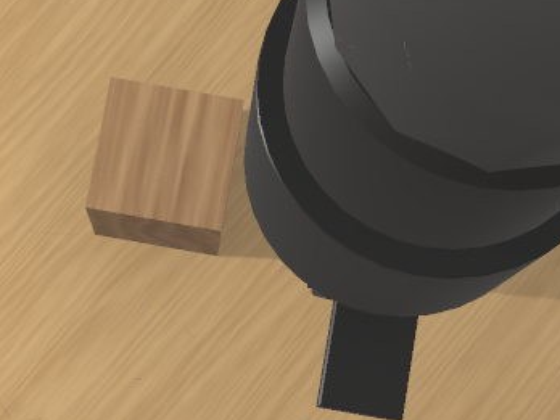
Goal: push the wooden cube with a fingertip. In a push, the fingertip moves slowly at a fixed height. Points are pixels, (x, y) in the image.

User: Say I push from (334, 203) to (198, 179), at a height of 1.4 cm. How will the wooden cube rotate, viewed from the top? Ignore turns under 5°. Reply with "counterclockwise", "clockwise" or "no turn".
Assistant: no turn
